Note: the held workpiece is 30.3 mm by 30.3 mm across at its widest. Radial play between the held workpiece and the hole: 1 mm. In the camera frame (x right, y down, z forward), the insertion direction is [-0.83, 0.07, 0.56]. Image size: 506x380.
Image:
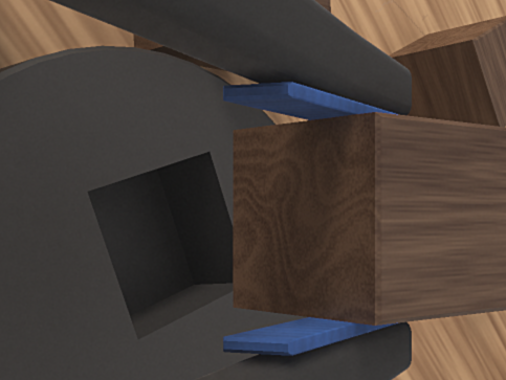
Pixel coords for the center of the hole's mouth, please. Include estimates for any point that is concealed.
[175, 240]
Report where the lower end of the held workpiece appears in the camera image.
[303, 218]
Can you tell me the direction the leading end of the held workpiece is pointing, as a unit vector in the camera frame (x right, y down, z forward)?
[-0.73, 0.00, 0.68]
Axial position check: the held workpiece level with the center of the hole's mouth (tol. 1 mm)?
No
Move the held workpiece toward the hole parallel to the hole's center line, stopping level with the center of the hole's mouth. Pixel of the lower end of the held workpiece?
[152, 233]
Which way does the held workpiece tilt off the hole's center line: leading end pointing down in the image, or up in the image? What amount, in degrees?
Up, 3.3°
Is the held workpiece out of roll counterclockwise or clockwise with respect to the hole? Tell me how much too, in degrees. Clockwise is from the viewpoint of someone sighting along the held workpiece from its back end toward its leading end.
Clockwise, 18.5°
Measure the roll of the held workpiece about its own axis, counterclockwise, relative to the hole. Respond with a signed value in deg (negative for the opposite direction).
-18.5
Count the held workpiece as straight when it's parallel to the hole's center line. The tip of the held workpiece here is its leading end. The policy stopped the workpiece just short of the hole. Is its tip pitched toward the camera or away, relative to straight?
Its tip is pitched away from the camera.
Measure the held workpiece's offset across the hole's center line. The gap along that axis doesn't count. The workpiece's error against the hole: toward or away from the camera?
Toward
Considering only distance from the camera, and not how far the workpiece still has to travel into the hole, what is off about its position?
It is too close to the camera
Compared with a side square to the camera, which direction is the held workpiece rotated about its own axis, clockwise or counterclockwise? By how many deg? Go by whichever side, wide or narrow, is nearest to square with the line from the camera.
0.0°
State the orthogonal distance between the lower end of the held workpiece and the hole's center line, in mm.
6.1 mm
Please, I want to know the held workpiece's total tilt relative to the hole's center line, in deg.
9.8°
